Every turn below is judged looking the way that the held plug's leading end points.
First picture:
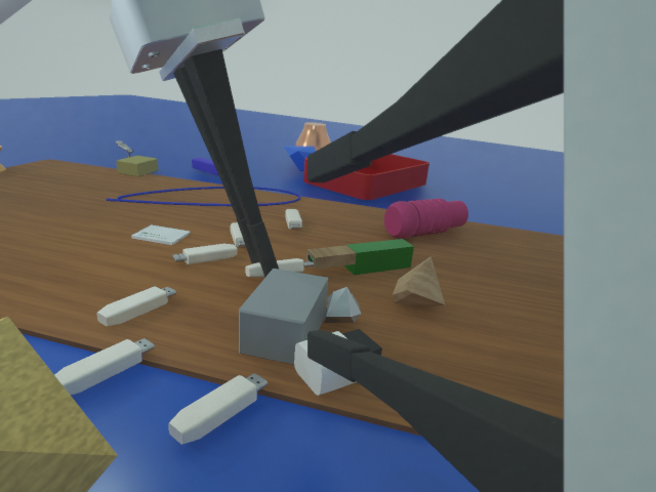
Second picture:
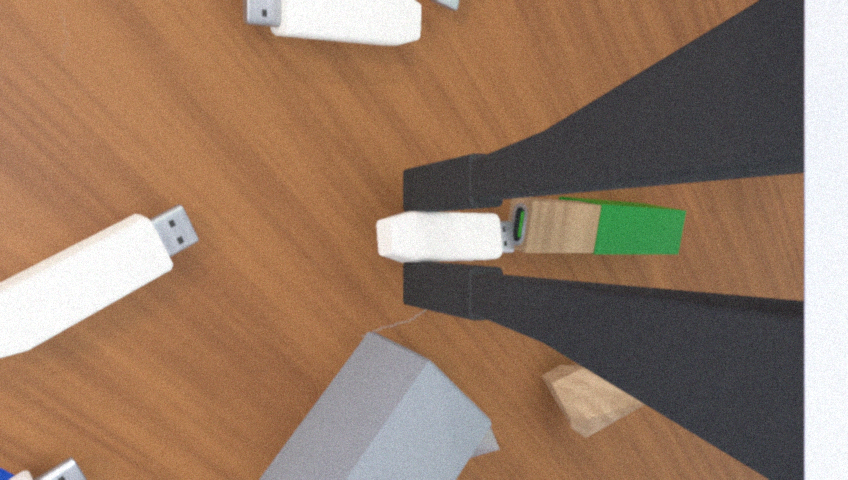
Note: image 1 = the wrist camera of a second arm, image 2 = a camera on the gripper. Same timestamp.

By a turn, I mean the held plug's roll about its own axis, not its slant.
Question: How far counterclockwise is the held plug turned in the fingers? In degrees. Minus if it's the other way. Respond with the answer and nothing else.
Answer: 7
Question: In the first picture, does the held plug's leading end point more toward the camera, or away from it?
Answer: Away
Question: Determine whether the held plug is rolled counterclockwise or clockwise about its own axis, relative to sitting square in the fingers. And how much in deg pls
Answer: Counterclockwise, 7 degrees
